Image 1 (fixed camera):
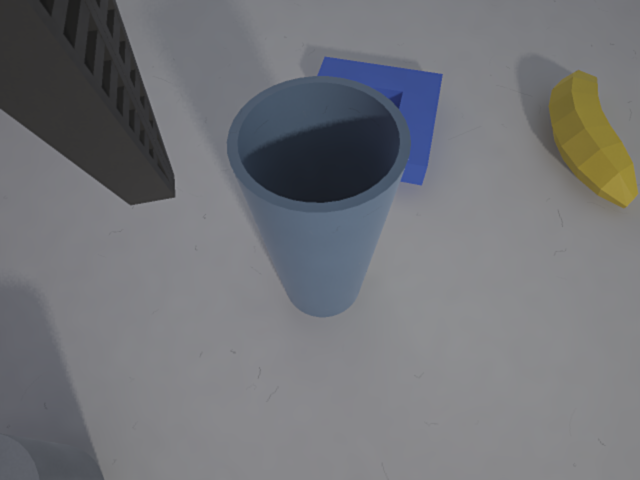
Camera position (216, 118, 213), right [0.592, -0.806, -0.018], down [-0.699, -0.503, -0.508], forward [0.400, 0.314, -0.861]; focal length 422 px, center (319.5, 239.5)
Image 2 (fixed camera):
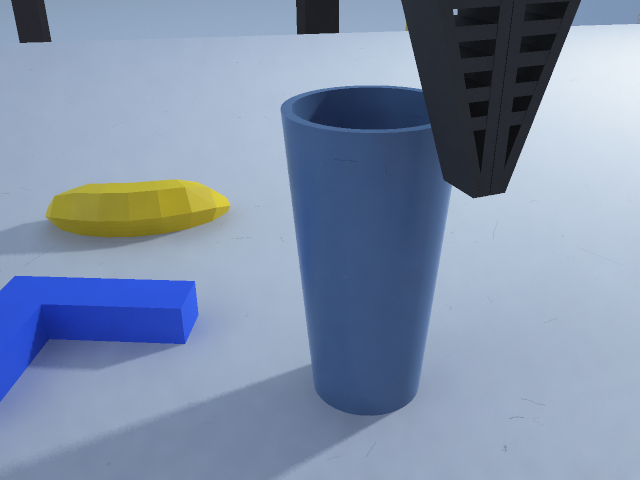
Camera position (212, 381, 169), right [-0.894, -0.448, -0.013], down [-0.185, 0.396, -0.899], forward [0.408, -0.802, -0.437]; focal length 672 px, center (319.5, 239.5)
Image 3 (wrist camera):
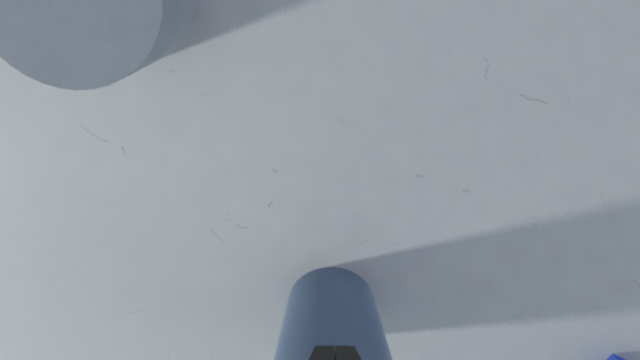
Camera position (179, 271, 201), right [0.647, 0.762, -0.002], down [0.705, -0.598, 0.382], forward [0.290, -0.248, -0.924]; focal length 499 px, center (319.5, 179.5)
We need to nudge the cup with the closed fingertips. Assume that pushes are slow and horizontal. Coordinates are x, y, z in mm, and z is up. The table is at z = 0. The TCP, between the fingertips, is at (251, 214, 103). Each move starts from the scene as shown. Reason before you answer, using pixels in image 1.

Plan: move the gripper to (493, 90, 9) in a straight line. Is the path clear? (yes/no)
Path of the gripper's tip: (152, 189) to (609, 125)
Height above the table: 103 mm to 9 mm
After 21 mm, a finger hits the cup at (226, 142).
Answer: no

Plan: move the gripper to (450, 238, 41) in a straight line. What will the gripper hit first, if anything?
Path of the gripper's tip: (152, 189) to (388, 34)
Height above the table: 103 mm to 41 mm
After 34 mm, a finger hits the cup at (232, 126).
Answer: The cup
